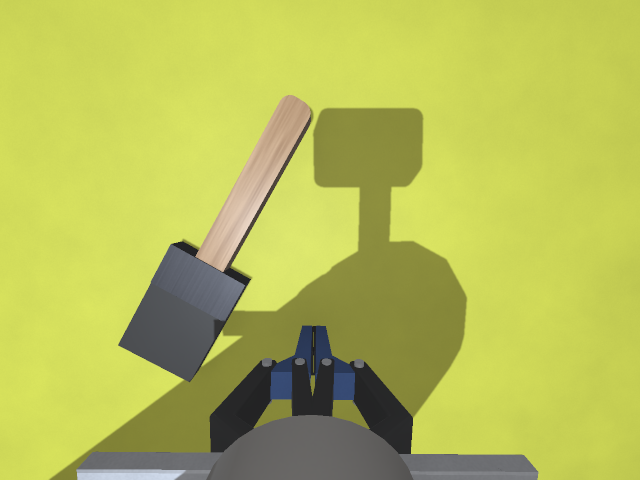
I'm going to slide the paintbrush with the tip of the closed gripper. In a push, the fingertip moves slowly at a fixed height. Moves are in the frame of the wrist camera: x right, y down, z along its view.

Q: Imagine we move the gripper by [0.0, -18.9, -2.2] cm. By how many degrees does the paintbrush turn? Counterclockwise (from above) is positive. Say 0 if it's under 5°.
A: 0

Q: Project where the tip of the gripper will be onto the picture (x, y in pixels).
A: [313, 4]

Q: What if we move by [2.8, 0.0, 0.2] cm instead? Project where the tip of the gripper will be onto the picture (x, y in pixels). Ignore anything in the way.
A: [356, 334]
